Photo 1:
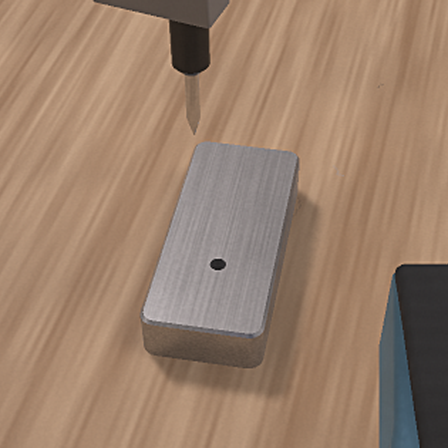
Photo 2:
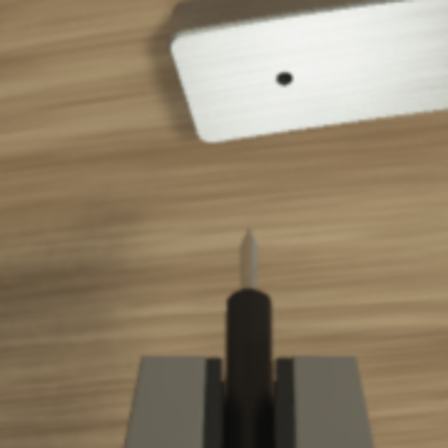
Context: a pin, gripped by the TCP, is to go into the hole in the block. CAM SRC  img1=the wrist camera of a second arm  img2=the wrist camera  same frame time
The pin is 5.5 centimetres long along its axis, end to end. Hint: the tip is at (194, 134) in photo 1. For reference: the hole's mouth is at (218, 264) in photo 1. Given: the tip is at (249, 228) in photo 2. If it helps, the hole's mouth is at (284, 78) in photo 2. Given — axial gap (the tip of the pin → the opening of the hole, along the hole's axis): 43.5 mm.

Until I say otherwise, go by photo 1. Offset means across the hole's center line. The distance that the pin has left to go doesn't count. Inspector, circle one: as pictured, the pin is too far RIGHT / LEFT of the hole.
Left
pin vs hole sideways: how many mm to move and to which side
4 mm, right
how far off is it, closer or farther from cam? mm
closer, 6 mm
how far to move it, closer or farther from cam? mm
farther, 6 mm
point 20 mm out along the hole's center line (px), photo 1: (216, 202)
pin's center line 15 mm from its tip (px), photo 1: (191, 69)
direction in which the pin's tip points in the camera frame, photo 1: [-0.02, 0.63, 0.77]
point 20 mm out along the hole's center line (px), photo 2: (287, 143)
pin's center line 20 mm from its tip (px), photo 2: (249, 320)
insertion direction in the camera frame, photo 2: [0.00, -0.81, 0.59]
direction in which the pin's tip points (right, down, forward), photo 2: [0.00, -0.81, 0.59]
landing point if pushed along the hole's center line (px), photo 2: (249, 73)
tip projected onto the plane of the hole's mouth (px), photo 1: (201, 282)
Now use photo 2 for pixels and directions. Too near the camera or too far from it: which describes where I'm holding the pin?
Too near the camera.
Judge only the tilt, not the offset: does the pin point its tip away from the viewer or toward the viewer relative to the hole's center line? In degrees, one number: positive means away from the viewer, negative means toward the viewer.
0
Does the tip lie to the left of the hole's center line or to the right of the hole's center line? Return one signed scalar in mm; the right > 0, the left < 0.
-7
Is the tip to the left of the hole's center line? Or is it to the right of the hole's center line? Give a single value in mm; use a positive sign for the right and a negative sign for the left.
-7
